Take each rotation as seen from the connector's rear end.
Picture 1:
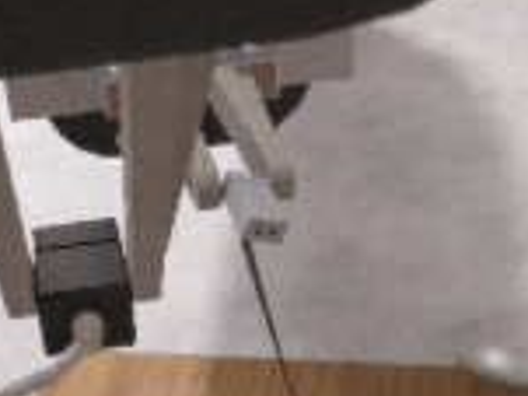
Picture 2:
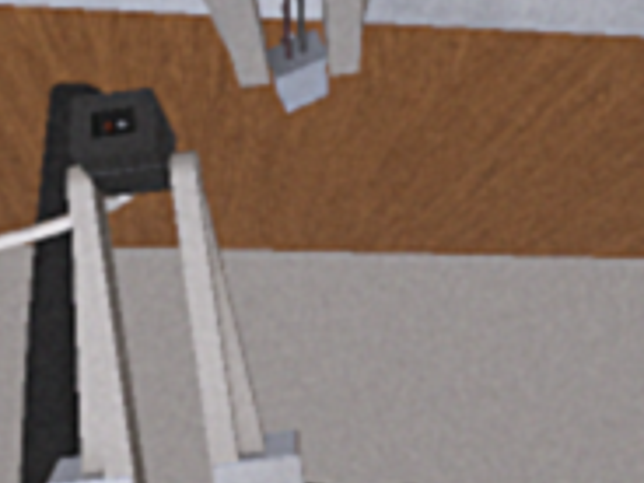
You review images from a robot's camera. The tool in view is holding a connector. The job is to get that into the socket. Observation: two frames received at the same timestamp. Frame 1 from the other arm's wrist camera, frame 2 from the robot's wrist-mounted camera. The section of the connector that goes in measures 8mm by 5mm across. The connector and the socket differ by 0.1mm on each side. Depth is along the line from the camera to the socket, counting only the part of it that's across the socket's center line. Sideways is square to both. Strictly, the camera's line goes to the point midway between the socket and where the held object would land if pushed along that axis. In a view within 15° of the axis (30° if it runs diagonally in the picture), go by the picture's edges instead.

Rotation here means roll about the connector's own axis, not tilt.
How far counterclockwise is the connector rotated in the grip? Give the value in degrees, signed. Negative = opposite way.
18
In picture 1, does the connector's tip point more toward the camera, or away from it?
Toward
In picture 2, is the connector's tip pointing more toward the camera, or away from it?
Away
